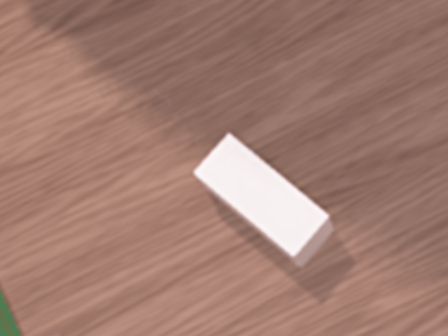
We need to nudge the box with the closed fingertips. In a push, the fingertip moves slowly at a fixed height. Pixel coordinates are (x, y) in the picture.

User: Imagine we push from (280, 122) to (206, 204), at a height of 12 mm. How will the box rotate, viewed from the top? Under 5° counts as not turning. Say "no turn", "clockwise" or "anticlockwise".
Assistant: anticlockwise
